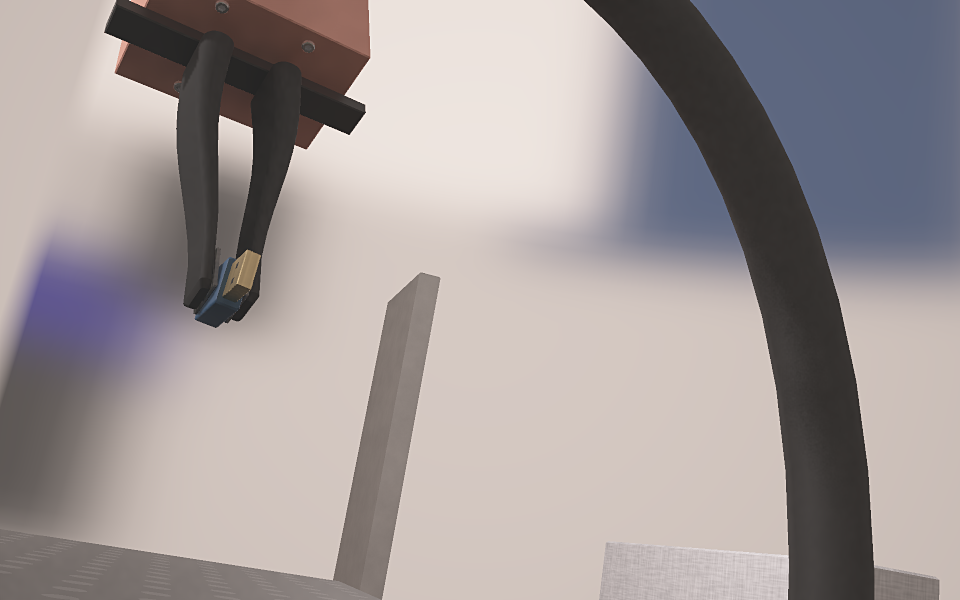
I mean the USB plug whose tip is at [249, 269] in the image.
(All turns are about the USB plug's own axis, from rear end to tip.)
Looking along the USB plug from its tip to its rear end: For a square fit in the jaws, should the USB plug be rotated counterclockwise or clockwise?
counterclockwise

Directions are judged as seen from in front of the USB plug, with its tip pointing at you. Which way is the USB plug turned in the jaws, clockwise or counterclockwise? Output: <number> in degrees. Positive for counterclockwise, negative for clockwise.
-6

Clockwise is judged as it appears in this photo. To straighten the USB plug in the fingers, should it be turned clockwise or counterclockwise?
counterclockwise

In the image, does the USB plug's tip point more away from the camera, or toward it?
toward

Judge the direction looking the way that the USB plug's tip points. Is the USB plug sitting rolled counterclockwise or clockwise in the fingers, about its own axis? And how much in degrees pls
6° counterclockwise
